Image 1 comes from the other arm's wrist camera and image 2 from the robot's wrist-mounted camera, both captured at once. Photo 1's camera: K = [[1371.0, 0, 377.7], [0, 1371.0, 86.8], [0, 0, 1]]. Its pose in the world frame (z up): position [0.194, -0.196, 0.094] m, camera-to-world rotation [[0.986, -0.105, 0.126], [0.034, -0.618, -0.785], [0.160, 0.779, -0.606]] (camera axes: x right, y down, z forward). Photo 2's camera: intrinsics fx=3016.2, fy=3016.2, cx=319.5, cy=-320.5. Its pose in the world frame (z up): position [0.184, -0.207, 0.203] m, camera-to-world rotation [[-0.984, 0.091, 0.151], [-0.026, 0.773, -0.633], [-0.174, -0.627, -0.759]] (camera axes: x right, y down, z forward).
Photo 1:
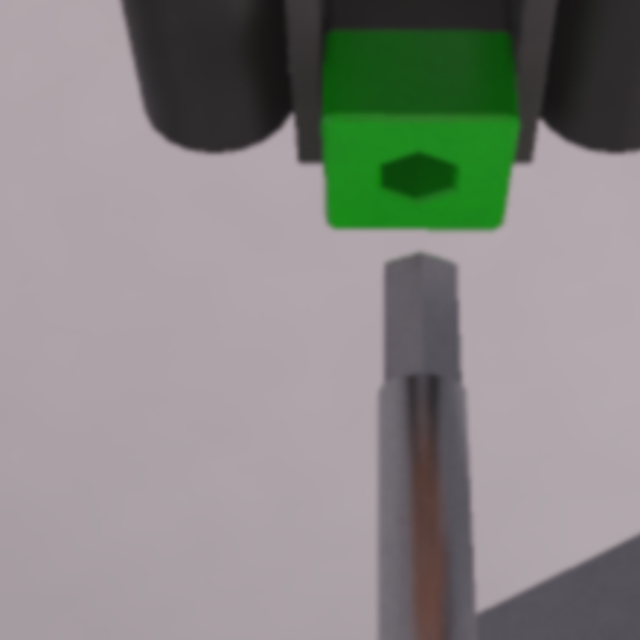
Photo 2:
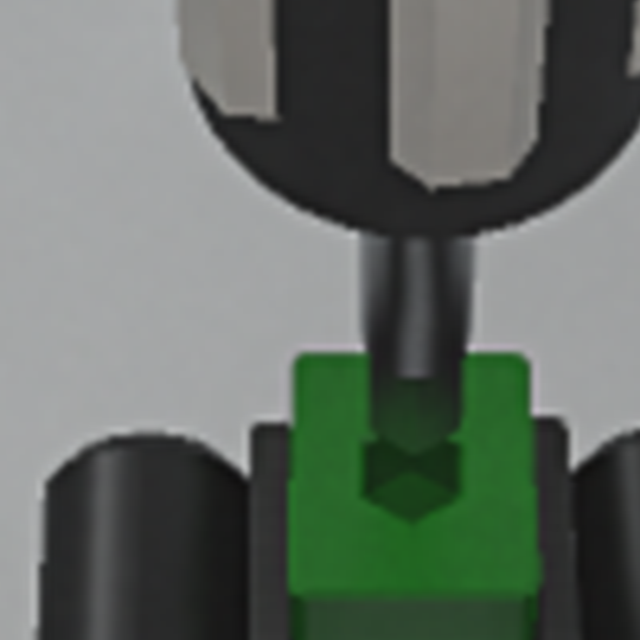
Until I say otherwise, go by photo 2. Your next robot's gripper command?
It's lined up and straight, so slide it straight in.
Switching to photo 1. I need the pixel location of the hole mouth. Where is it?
(417,179)
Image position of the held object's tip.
(419,270)
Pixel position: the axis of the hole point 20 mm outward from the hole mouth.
(422,417)
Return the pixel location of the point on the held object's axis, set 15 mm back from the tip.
(423,462)
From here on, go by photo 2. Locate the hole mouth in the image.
(412,467)
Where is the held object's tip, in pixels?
(414,407)
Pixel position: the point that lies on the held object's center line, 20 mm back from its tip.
(418,238)
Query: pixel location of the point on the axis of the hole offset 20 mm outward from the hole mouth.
(416,311)
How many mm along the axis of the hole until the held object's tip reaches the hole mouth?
8 mm
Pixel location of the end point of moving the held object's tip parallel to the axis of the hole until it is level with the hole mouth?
(412,469)
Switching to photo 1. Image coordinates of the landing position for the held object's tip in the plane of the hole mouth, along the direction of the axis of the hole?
(417,178)
